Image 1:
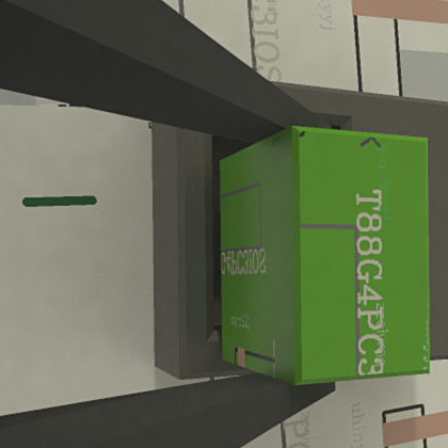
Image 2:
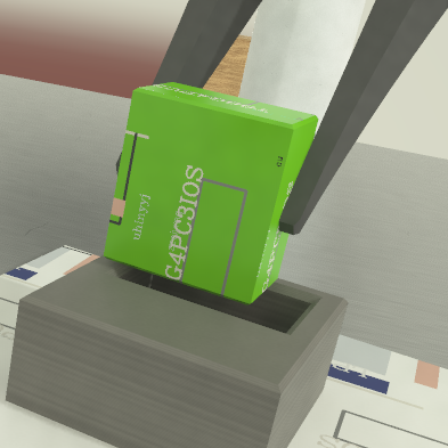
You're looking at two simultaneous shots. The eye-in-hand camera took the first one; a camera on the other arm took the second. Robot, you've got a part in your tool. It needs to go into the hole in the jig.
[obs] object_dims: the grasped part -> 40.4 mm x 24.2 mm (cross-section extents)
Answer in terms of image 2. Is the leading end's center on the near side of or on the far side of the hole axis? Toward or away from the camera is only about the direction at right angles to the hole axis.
Far side

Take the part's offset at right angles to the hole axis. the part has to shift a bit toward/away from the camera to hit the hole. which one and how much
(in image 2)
toward, 3.8 mm

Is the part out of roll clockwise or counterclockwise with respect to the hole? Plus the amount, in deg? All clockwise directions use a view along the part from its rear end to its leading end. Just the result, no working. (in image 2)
0°
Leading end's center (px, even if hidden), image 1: (277, 260)
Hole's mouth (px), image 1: (282, 223)
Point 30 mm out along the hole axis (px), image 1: (337, 214)
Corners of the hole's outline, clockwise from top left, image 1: (213, 112), (343, 124), (345, 325), (216, 331)
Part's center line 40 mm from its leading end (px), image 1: (354, 256)
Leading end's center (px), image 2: (190, 270)
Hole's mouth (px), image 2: (215, 285)
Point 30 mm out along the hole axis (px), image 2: (240, 173)
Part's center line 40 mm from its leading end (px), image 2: (223, 121)
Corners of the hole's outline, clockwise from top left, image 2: (114, 273), (158, 248), (313, 296), (284, 329)
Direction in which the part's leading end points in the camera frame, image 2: [-0.16, 0.92, 0.35]
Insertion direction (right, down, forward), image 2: [-0.15, 0.92, 0.35]
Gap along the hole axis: 1.2 mm
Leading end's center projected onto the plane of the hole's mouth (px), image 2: (189, 274)
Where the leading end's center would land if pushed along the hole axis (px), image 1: (275, 260)

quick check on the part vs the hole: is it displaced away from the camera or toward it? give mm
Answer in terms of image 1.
toward the camera, 2.5 mm

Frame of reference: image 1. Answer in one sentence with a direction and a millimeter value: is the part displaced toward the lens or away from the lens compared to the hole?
It is displaced 2.5 mm toward the lens.
